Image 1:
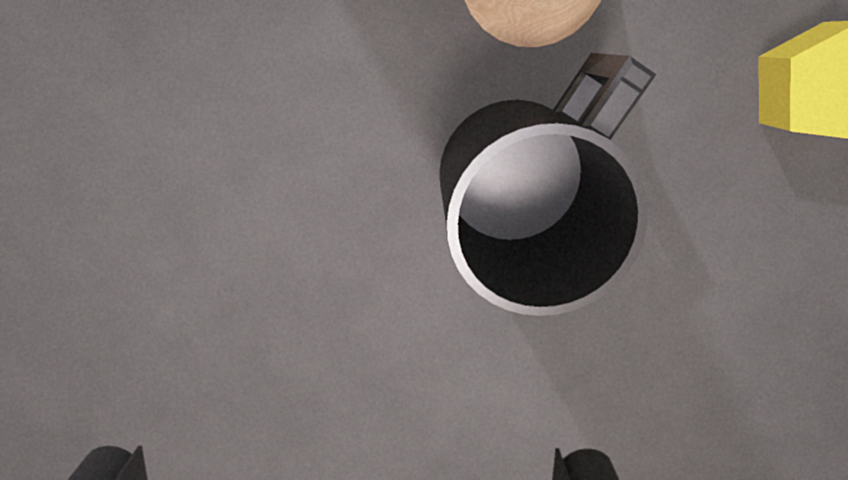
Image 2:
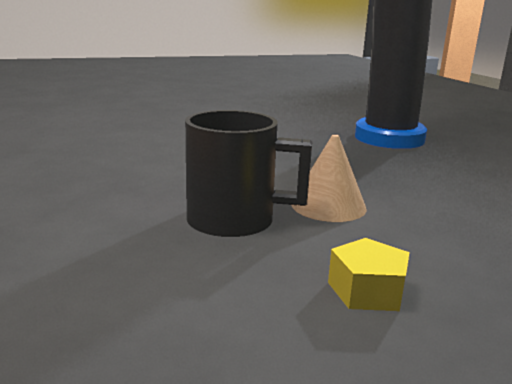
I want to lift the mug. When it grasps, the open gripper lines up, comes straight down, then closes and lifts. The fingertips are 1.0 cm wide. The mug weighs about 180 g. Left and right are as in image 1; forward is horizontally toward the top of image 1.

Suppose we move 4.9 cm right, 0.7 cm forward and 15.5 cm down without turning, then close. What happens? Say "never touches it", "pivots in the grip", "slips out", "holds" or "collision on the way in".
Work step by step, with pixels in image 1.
Open fingertips: (432, 191) and (592, 193)
Their height above the table: 5.1 cm
Way in: a finger hits the mug at (636, 207).
Answer: collision on the way in
